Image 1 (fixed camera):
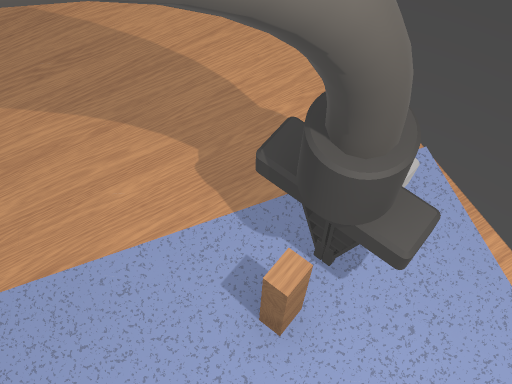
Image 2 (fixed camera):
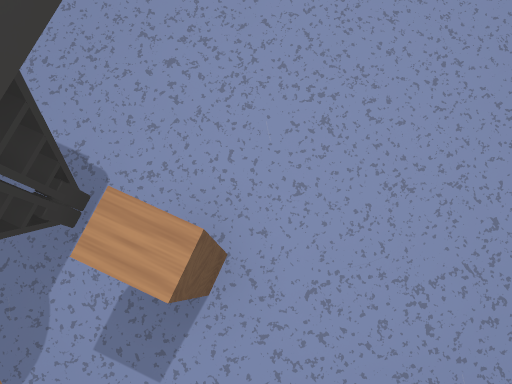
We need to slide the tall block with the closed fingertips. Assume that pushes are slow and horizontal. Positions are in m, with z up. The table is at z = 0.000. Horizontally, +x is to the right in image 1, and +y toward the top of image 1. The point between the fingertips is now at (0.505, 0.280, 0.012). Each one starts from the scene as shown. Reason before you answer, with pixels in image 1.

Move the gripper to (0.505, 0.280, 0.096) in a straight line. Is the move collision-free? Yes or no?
Path of the gripper's tip: (324, 256) to (336, 214)
Height above the table: 0.012 m to 0.096 m
Nothing is in the way.
Answer: Yes

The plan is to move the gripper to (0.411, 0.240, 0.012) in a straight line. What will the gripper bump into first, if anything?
Path of the gripper's tip: (324, 256) to (217, 298)
Height above the table: 0.012 m to 0.012 m
After 0.044 m, a finger hits the tall block at (310, 263).
Answer: The tall block
